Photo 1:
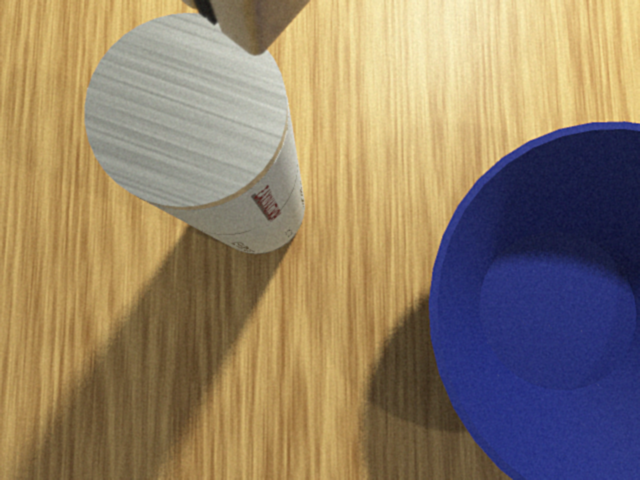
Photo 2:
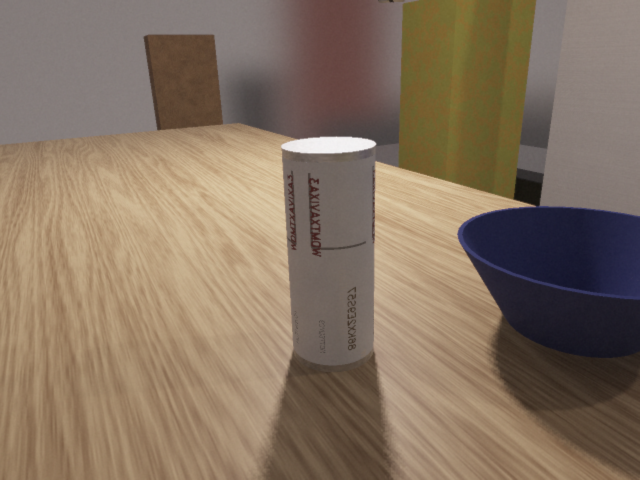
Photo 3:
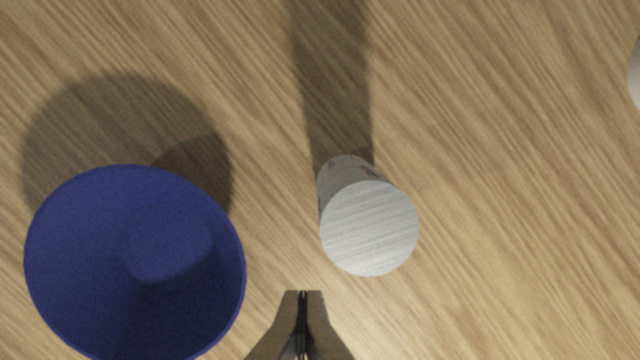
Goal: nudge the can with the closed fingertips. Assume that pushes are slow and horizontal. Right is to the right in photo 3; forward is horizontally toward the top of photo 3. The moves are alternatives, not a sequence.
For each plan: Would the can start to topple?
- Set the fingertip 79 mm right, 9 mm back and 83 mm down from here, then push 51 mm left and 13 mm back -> Yes
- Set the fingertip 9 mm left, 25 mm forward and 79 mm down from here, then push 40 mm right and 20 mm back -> Yes
